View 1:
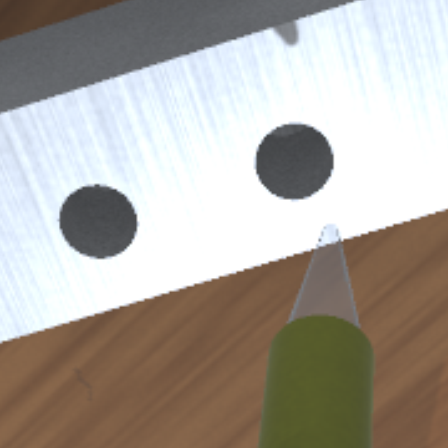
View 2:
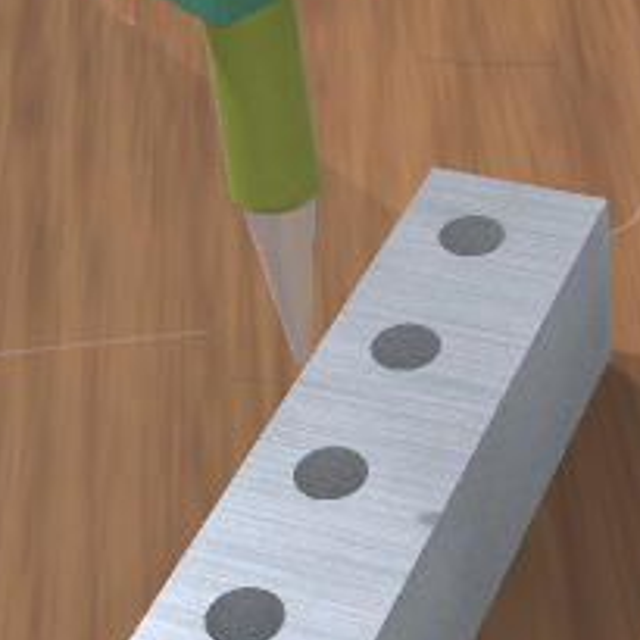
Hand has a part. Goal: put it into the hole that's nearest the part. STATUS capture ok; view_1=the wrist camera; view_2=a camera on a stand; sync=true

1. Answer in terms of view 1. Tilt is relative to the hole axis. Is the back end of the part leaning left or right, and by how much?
Left, 9°
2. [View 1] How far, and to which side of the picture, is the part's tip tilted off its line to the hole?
9° to the right
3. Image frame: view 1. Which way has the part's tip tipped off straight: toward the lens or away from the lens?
Toward the lens, by 7°.
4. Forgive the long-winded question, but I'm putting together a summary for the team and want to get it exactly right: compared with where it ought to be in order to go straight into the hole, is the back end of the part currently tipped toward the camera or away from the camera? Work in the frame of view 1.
Away
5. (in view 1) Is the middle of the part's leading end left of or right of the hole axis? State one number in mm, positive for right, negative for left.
2.2
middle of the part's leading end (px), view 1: x=330, y=229
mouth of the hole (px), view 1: x=294, y=162
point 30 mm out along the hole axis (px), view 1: x=318, y=287
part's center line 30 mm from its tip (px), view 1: x=316, y=432
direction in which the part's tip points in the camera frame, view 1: [0.05, -0.72, 0.69]
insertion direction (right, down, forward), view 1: [-0.08, -0.61, 0.79]
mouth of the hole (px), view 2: x=330, y=473
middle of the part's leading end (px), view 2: x=302, y=361
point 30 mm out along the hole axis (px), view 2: x=303, y=261
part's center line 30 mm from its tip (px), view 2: x=262, y=100
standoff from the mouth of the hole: 18.1 mm
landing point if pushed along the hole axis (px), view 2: x=319, y=485
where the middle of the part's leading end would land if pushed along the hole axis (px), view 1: x=315, y=159
